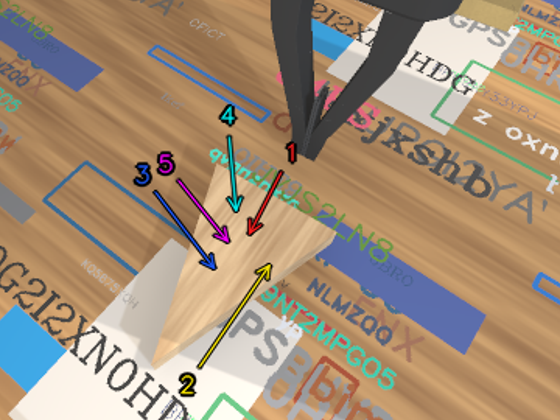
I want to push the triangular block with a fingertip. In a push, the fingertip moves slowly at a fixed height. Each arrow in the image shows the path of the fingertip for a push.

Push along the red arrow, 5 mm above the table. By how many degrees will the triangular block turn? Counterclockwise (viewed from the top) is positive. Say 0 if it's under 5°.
0

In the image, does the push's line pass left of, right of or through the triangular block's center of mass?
Through it

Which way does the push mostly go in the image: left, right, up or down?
down

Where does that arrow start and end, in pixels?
From [281, 172] to [249, 233]
